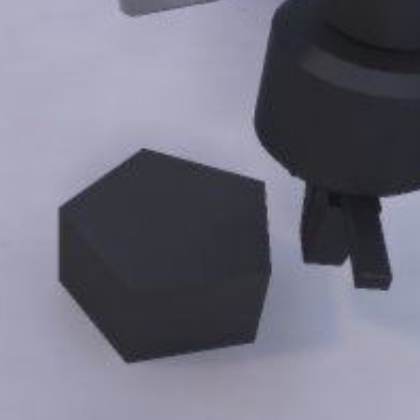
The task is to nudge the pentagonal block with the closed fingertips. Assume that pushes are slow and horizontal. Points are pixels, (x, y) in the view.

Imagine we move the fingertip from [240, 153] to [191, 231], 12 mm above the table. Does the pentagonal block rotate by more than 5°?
No
